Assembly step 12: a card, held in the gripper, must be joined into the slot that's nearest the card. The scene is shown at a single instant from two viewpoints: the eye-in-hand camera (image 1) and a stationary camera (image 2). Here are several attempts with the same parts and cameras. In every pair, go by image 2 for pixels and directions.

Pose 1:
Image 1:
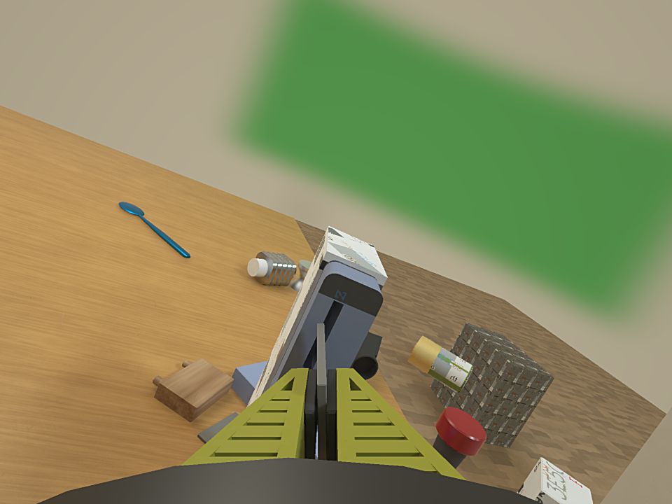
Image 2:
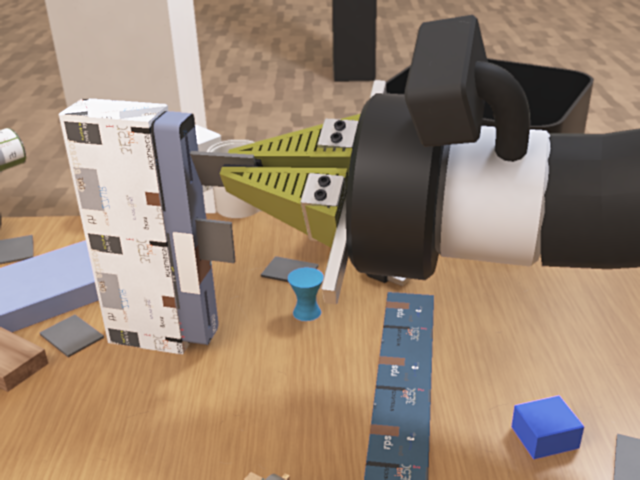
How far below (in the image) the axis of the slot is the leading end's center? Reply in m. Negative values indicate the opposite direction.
0.004

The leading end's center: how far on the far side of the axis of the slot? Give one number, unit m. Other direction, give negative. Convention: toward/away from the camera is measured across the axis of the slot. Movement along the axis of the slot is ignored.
0.005

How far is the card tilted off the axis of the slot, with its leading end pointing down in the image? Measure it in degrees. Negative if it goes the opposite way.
1.4

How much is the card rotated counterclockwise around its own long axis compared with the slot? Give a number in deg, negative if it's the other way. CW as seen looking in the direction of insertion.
24.1

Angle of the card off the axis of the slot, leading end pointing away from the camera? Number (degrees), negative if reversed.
-1.9
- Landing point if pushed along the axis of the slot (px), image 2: (192, 168)

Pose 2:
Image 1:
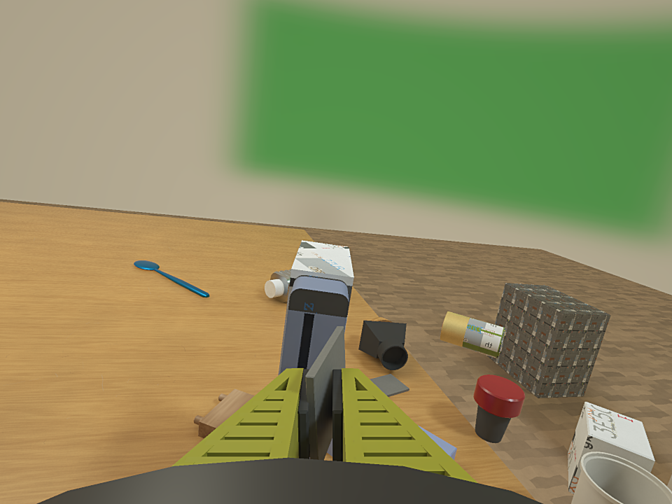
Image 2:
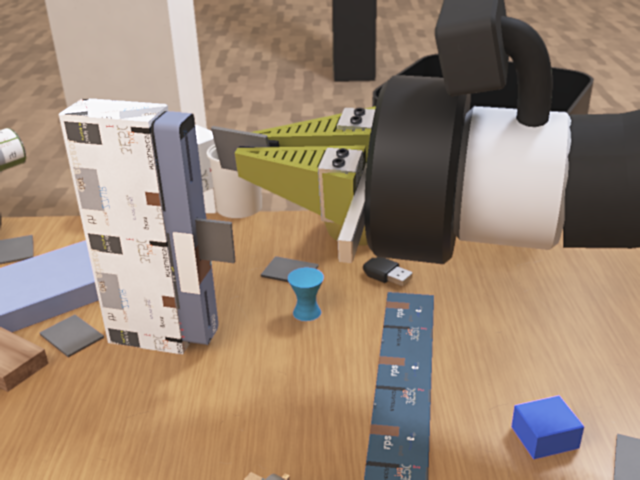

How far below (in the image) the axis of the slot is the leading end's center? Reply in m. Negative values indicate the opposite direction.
-0.007

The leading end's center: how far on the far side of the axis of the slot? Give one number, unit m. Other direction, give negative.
0.010

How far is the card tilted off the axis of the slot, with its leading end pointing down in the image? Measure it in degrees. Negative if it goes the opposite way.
-4.7

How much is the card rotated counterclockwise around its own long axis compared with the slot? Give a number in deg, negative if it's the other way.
10.9

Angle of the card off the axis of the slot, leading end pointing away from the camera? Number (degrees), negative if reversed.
13.2
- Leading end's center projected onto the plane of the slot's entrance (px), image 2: (197, 145)

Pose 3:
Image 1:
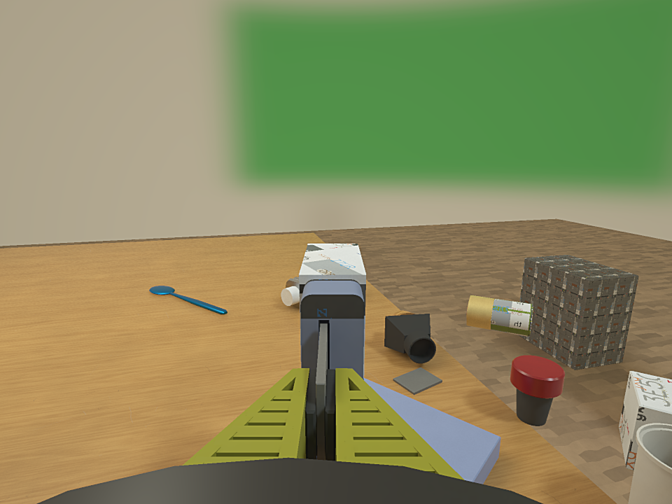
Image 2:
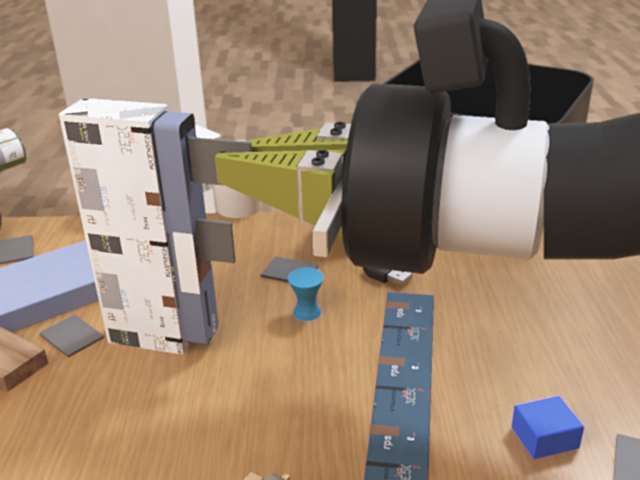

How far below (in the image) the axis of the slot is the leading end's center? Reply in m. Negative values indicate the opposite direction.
0.000

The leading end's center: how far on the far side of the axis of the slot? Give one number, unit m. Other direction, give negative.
0.000

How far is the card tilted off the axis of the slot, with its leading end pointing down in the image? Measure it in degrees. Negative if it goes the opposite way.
0.0

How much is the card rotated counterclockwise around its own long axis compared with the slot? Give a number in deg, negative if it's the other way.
0.0

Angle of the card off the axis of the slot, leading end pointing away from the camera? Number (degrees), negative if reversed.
0.0
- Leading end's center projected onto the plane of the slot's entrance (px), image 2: (189, 159)

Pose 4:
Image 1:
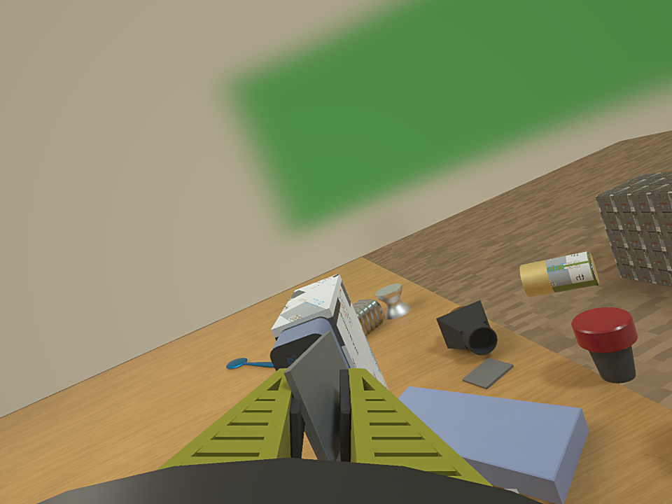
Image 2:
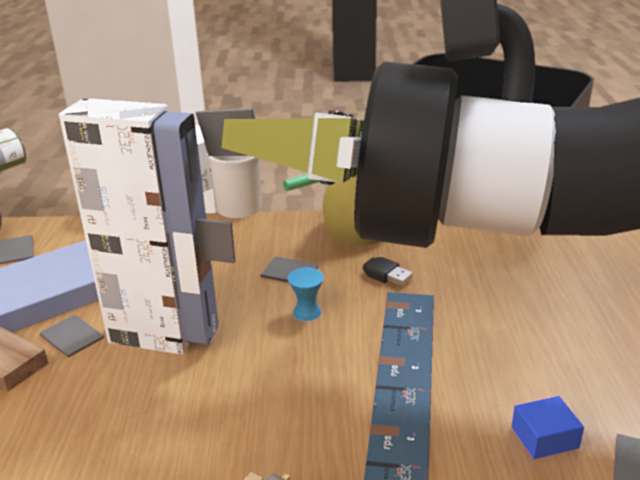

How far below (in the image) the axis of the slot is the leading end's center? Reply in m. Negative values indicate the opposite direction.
-0.013

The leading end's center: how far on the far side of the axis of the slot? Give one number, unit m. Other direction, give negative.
0.009

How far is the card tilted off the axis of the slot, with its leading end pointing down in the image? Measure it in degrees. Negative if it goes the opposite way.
5.2

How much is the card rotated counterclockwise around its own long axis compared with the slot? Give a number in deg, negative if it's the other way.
2.8

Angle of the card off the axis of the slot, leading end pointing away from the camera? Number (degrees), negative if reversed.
11.6
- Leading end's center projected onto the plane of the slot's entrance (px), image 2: (198, 133)

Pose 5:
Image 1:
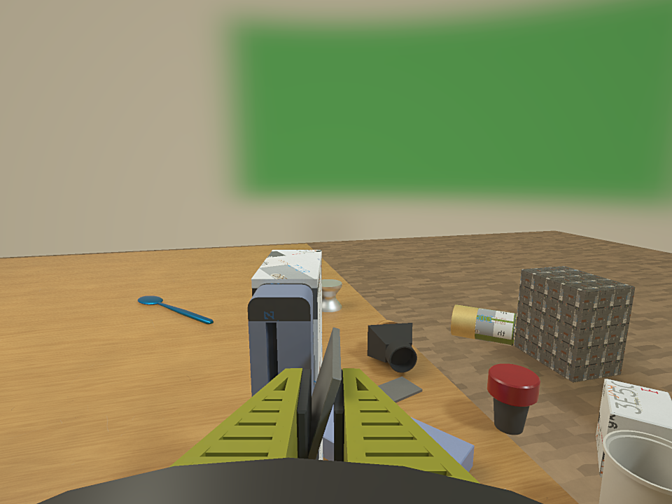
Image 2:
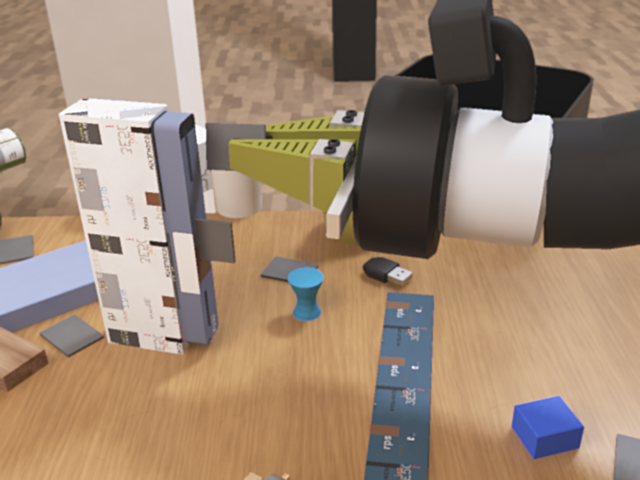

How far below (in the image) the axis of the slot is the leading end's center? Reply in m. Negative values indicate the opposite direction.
-0.007

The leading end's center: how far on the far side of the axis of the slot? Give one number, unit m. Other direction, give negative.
0.015

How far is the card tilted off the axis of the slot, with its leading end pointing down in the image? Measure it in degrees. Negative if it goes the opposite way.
2.4

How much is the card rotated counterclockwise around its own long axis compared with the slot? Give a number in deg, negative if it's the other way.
-16.5

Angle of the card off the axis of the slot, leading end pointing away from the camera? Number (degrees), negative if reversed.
1.4
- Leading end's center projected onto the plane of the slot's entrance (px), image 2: (201, 145)
